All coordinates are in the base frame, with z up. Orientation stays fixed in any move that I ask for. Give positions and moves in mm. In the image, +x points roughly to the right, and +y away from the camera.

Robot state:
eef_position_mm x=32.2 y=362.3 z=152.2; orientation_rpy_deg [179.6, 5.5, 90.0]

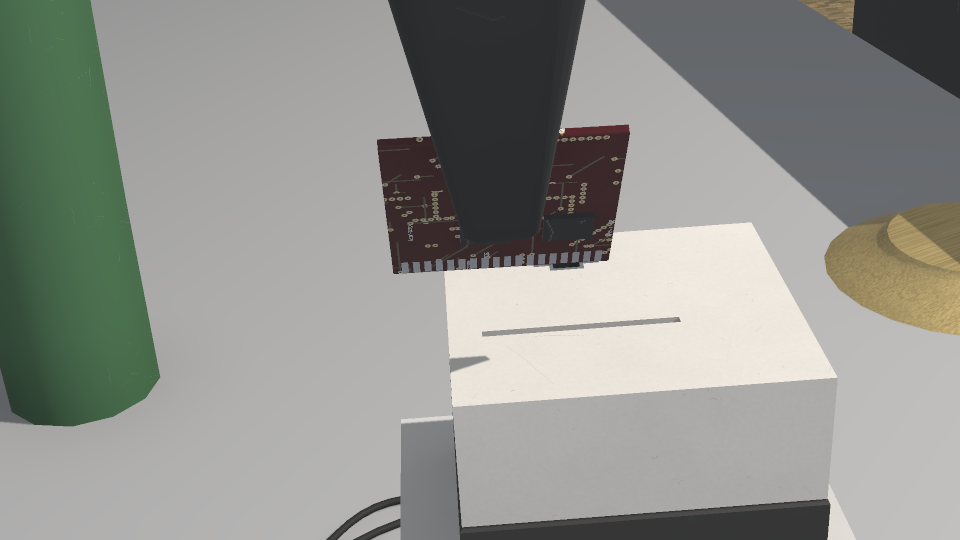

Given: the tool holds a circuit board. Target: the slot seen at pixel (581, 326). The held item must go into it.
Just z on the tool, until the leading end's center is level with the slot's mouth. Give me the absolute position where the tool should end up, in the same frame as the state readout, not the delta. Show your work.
Now at x=32.2 y=362.3 z=152.2
Move by x=0.0 y=0.0 z=-21.6
x: 32.2 + 0.0 = 32.2
y: 362.3 + 0.0 = 362.3
z: 152.2 - 21.6 = 130.6
Final answer: x=32.2 y=362.3 z=130.6
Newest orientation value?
[179.6, 5.5, 90.0]
